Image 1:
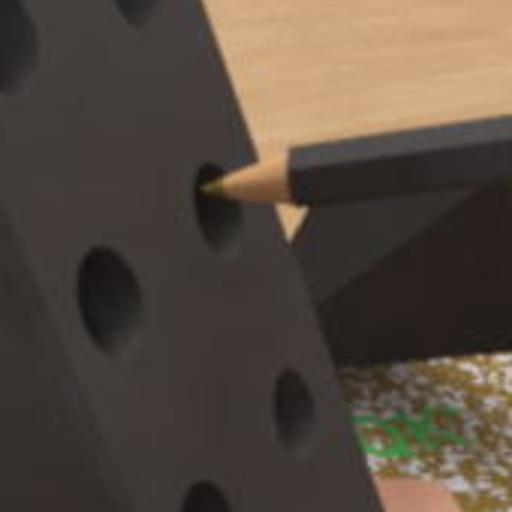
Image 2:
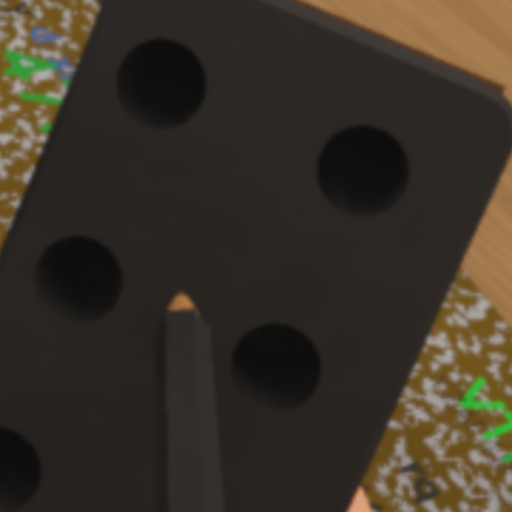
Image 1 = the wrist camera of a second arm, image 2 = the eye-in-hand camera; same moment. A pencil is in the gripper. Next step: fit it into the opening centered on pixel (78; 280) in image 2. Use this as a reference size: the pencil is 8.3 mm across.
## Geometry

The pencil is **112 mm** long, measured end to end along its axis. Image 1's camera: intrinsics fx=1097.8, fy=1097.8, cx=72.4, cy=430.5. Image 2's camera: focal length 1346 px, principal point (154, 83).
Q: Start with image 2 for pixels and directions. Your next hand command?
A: Swing the pencil's rear end 6 degrees left and 15 degrees up in the image, pivoting on its leading end. Shift the pencil 18.1 mm left. Then guide it straight in.
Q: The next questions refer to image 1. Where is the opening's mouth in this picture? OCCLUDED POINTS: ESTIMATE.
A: (112, 302)
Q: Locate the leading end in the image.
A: (204, 190)
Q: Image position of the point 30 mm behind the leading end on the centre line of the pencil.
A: (439, 158)
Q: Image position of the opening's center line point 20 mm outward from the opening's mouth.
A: (246, 268)
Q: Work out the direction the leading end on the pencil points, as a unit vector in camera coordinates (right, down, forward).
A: [-0.92, 0.05, 0.39]
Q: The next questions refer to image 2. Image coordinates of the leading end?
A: (180, 293)
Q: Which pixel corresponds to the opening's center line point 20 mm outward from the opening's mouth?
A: (57, 308)
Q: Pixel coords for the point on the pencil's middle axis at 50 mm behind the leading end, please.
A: (188, 483)
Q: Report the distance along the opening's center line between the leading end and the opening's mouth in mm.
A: 9.4 mm
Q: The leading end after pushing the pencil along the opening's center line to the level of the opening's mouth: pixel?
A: (185, 280)
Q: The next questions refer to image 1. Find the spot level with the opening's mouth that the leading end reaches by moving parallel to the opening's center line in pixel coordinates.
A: (146, 208)
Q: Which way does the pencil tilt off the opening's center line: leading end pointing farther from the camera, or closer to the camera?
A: Closer
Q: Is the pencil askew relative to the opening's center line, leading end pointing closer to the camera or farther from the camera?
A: Closer
